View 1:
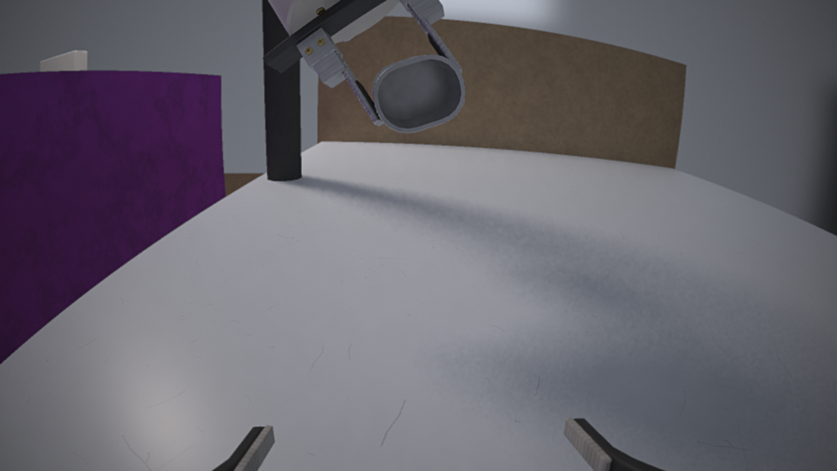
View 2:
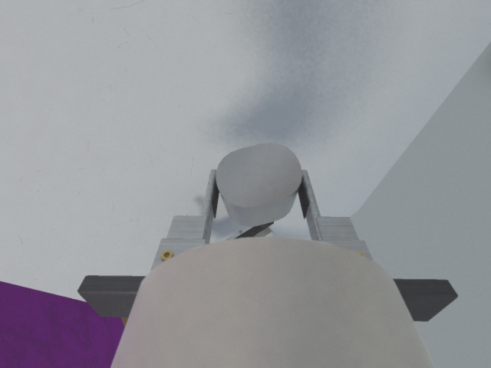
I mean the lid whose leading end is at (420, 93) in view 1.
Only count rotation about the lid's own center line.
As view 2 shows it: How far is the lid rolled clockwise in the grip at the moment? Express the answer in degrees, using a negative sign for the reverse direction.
-15
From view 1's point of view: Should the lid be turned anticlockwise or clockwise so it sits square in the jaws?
anticlockwise
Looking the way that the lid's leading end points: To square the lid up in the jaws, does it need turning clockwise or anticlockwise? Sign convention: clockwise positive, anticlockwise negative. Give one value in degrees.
+15
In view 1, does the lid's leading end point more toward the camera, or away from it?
toward
